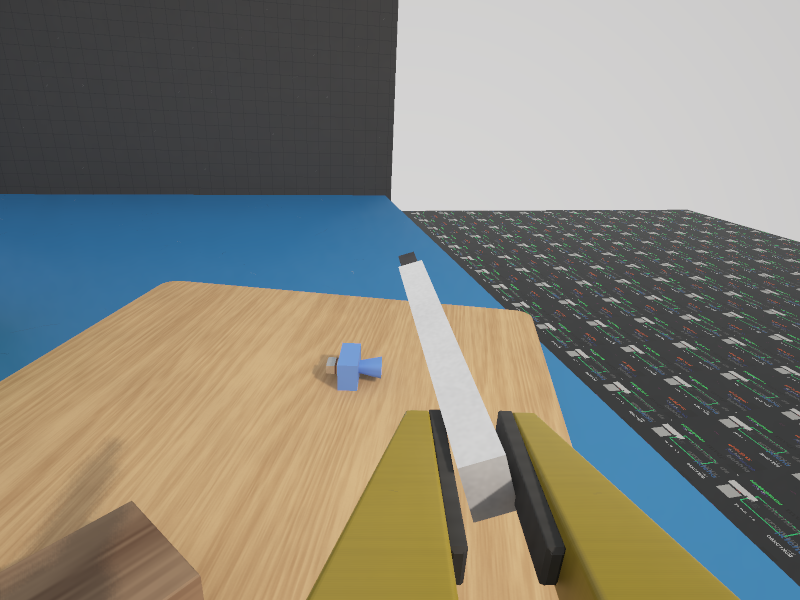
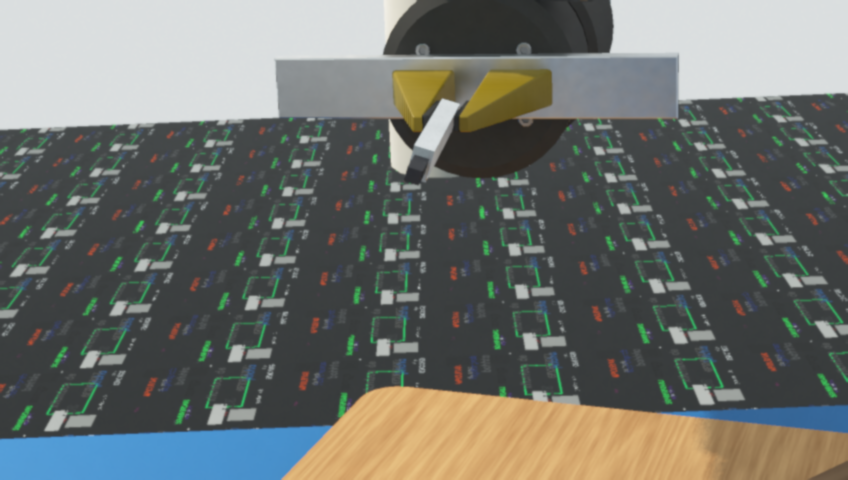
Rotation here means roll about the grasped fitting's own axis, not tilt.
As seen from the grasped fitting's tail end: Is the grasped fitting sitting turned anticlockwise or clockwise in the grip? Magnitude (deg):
anticlockwise, 18°
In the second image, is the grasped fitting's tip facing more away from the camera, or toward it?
toward
